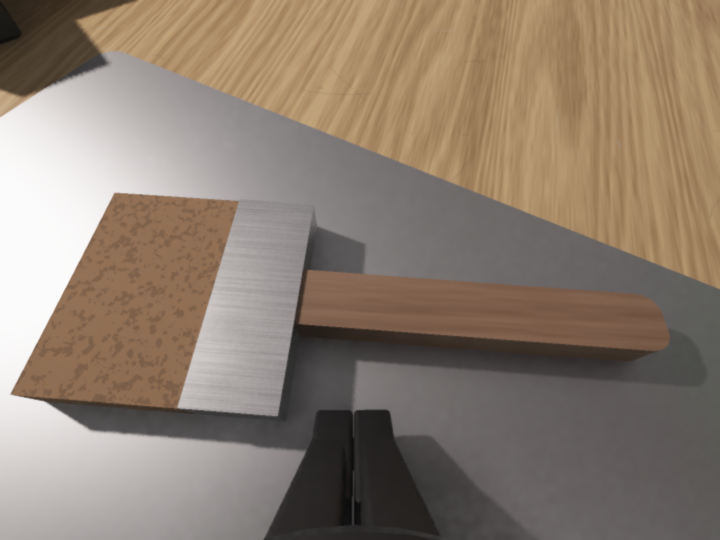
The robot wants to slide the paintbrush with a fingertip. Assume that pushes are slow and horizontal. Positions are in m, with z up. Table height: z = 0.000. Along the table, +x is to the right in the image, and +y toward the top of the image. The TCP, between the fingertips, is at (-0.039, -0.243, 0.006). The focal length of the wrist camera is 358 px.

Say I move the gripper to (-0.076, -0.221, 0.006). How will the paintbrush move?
It slides, and turns clockwise by about 15° (seen from above).

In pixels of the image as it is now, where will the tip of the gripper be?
(230, 346)

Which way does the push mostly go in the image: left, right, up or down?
left

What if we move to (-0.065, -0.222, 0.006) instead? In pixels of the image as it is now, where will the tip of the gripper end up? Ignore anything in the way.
(266, 348)

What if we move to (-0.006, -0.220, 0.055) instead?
(540, 264)

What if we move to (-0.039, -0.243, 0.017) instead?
(353, 418)
